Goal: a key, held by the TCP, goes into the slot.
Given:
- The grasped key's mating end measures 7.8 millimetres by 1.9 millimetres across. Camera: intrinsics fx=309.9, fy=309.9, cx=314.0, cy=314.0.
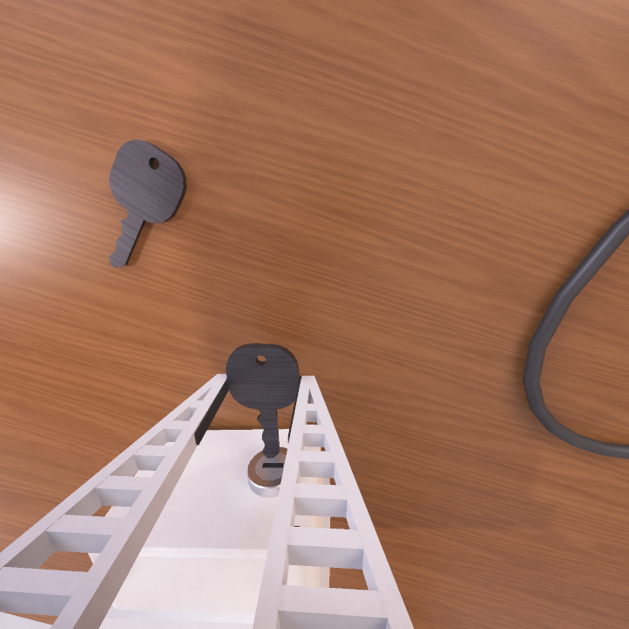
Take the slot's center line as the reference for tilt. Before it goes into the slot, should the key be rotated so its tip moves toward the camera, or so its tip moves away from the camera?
It should be rotated so its tip moves toward the camera.
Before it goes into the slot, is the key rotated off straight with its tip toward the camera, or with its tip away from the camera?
It's rotated with its tip away from the camera.
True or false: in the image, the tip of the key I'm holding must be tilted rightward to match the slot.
True
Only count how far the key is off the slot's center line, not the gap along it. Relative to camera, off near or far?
Far
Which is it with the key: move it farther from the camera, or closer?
Move it closer to the camera, 4.7 mm.
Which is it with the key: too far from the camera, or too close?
Too far from the camera, 4.7 mm.
